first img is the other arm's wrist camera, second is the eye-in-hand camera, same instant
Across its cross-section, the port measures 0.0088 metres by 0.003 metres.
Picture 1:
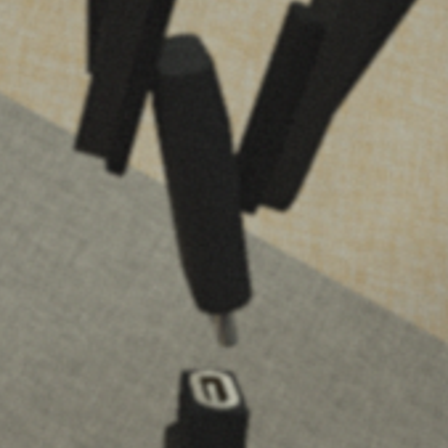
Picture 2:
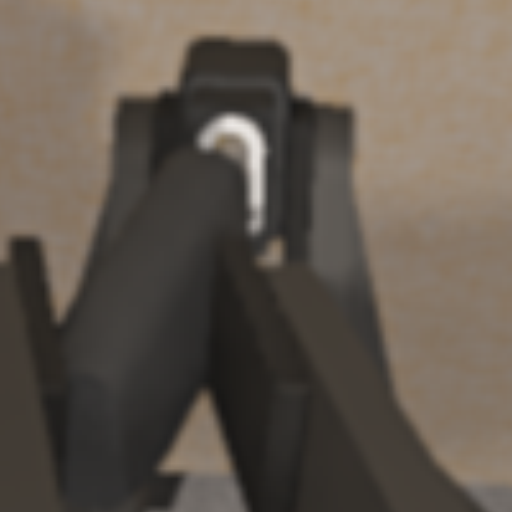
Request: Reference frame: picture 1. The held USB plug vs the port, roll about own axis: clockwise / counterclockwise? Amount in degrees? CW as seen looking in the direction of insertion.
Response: Counterclockwise, 3.9°
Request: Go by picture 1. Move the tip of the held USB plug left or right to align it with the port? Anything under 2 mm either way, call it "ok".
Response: ok
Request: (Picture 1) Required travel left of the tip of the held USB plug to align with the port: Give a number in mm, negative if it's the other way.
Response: 0.4
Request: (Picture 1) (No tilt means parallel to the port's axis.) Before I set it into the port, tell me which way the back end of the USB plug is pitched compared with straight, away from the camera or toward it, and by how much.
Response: Toward the camera by 18.2°
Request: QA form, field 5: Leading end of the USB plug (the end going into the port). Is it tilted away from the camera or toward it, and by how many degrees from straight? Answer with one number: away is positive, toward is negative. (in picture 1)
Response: 18.2°
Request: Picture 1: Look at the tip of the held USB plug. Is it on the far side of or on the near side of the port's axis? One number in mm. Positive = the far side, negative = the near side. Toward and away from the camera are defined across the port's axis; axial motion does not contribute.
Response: 2.2
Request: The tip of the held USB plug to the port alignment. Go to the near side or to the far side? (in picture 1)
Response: Near side
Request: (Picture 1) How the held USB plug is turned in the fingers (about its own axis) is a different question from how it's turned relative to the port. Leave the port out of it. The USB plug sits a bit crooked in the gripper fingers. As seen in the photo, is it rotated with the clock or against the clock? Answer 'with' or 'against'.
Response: against
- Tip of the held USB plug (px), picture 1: (223, 329)
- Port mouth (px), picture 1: (213, 388)
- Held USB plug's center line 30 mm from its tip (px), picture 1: (187, 95)
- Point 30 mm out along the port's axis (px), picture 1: (239, 141)
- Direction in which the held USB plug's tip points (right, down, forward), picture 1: [0.16, 0.74, 0.66]
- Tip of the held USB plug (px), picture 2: (238, 181)
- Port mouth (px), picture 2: (229, 182)
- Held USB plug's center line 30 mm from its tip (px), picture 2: (107, 402)
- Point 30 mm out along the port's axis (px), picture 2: (218, 300)
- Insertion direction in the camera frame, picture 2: [0.12, -0.25, 0.96]
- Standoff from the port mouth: 7.1 mm
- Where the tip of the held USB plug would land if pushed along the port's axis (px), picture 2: (240, 158)
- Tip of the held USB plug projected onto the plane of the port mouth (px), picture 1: (218, 382)
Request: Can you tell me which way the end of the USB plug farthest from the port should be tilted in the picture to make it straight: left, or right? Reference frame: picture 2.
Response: Right
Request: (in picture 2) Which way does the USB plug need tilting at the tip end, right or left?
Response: Left
